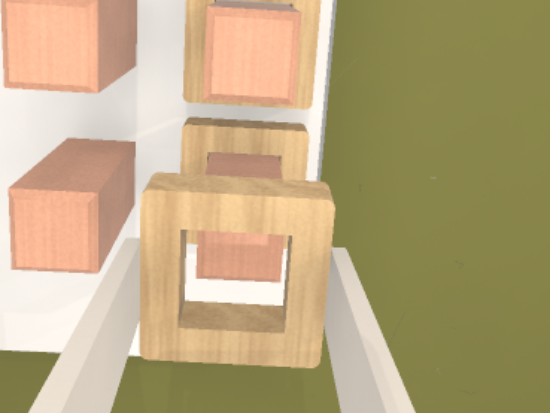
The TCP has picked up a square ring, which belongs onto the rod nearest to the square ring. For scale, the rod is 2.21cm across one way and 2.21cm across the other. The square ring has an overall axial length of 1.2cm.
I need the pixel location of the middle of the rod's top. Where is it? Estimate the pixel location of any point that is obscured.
(240, 244)

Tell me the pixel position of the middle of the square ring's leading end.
(236, 258)

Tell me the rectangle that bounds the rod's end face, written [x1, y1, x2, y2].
[203, 209, 278, 278]

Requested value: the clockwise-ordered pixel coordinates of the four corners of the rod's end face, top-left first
(206, 209), (278, 212), (273, 278), (203, 275)

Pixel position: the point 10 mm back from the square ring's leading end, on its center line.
(234, 279)

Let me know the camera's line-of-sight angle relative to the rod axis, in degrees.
24.2°

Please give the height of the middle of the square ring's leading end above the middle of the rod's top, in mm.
12.1 mm

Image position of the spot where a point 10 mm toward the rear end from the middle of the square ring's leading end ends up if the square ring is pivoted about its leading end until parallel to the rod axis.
(235, 278)

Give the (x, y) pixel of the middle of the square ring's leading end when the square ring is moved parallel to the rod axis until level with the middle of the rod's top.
(237, 237)

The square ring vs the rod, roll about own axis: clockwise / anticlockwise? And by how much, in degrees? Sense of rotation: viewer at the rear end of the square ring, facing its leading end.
anticlockwise, 0.3°

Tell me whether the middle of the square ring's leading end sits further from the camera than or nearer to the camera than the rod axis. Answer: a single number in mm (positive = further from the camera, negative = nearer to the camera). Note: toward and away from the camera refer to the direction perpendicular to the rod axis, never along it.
-2.0

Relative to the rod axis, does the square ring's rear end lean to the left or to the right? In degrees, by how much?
left, 1.2°

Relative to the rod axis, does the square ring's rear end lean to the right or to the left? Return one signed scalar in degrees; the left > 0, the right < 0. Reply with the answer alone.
1.2
